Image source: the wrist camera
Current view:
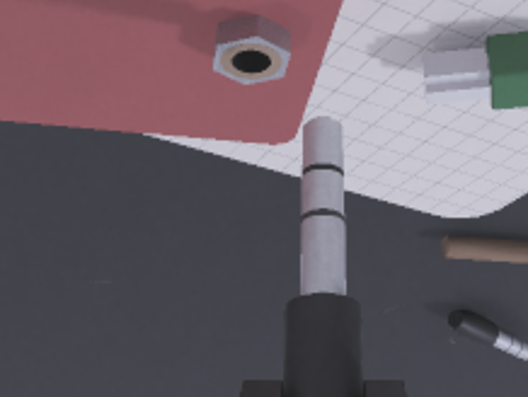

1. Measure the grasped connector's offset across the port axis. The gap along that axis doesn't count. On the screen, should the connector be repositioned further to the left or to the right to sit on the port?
It should be repositioned further to the left.
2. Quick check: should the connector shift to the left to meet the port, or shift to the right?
It should shift to the left.
